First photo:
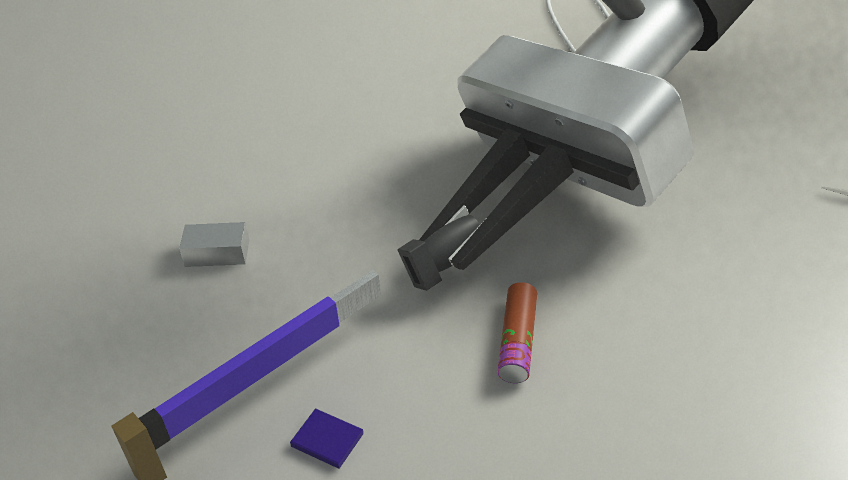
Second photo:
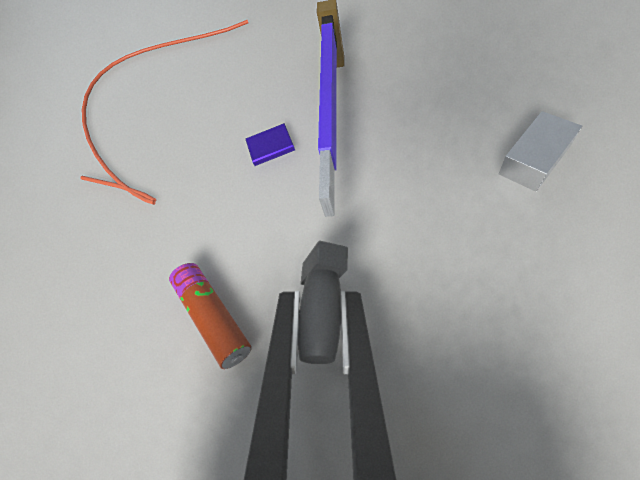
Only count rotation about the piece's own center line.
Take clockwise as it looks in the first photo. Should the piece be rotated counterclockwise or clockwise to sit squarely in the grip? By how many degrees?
Clockwise, 19 degrees
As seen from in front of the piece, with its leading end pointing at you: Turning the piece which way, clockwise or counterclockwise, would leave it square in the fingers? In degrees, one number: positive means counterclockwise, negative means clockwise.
-19
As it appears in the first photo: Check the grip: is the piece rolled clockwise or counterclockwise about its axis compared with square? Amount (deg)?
Counterclockwise, 19 degrees
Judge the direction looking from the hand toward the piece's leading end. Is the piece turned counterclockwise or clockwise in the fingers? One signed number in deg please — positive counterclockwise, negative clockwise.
-19
